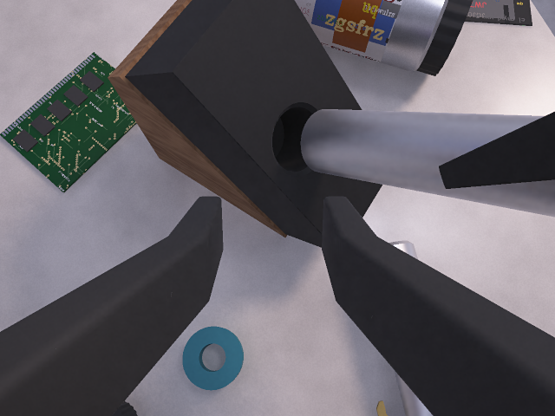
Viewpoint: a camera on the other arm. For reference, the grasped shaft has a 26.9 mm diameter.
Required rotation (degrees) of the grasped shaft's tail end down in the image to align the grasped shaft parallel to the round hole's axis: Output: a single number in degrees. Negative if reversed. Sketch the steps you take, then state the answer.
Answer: Tip at [320, 140]
50 mm back along its center line: [424, 152]
If it were straight, that would be at [424, 152]
The difference has a component of 0.0 px down in the image
At about 2.95 px/mm, that's 0.0 / 2.95 = 0.0 mm
Its tail end leans asin(0.0 / 50) = 0° that way
So: 0

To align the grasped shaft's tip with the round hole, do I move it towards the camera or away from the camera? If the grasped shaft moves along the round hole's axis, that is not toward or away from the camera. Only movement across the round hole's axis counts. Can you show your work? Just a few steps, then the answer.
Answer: Tip at [320, 140], round hole at [300, 140]
Gap along the axis ≈ 6.8 mm
Pushed straight in, it lands at [309, 139]
Its miss has a component of 9.3 px away from the camera
Scale that way ≈ 1.66 px/mm
Offset = 9.3 / 1.66 = 5.6 mm
So: towards

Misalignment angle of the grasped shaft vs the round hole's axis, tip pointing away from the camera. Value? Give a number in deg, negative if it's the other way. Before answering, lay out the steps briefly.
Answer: If it were straight, the grasped shaft would be seen about 45° from end-on
It's seen about 45° from end-on
Its tail end leans 45 - 45 = 0°
So: 0
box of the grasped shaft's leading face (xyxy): [301, 113, 338, 167]
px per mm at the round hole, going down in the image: 2.3
